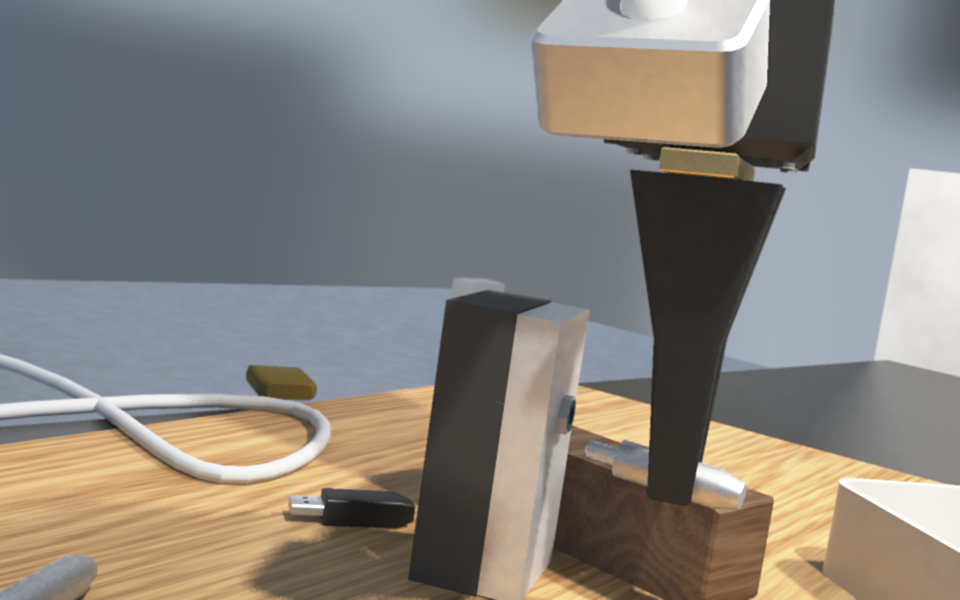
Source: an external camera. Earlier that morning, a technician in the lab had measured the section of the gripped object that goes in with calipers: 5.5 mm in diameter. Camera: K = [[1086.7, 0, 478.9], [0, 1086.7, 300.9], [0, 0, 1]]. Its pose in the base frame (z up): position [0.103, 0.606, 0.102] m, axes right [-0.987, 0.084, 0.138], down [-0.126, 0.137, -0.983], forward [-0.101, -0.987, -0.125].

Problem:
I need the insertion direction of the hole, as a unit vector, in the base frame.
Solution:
[0.93, -0.38, 0.00]
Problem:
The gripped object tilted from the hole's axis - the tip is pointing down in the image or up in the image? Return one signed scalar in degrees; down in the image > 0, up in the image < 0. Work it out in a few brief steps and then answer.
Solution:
Tip at [587, 447]
30 mm back along its center line: [678, 476]
If it were straight, that would be at [684, 468]
The difference has a component of 9.0 px down in the image
At about 3.35 px/mm, that's 9.0 / 3.35 = 2.7 mm
Its tail end leans asin(2.7 / 30) = 5° that way, so its tip points up in the image
Final answer: -5
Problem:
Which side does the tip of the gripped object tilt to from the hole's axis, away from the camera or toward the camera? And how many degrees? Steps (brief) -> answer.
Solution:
If it were straight, the gripped object would be seen about 81° from end-on
It's seen about 70° from end-on
Its tail end leans 81 - 70 = 11° toward the camera, so its tip points away from the camera
Final answer: away, 11°
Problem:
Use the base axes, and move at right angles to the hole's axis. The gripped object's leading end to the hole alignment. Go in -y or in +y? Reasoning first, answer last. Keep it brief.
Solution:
Move down in the image ≈ -8.8 mm, along [0.09, 0.21, -0.97]
Move away from the camera ≈ 1.4 mm, along [-0.37, -0.90, -0.23]
y: -8.8 × 0.21 + 1.4 × -0.9 = -3.1 mm
Final answer: -y
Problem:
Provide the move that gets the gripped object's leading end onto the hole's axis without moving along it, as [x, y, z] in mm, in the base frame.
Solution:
[-1.3, -3.1, 8.2]
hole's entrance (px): [571, 415]
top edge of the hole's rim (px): [573, 406]
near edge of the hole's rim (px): [569, 415]
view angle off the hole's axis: 80°
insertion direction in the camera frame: [-0.95, -0.17, 0.28]
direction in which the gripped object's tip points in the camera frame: [-0.86, -0.22, 0.45]
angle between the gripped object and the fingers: 95°
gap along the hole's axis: 7.2 mm
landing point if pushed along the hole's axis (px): [565, 443]
